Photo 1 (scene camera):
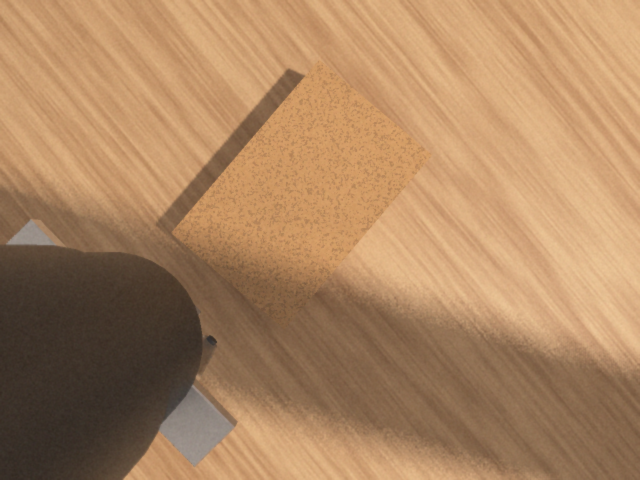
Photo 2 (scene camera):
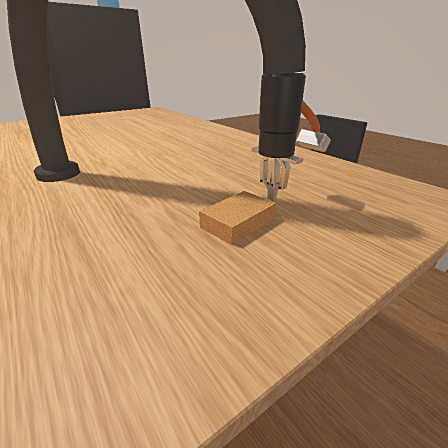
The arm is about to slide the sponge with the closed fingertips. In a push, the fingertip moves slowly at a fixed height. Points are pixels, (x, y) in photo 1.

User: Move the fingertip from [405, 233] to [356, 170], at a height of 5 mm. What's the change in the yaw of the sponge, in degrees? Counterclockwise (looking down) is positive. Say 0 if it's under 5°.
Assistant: 30
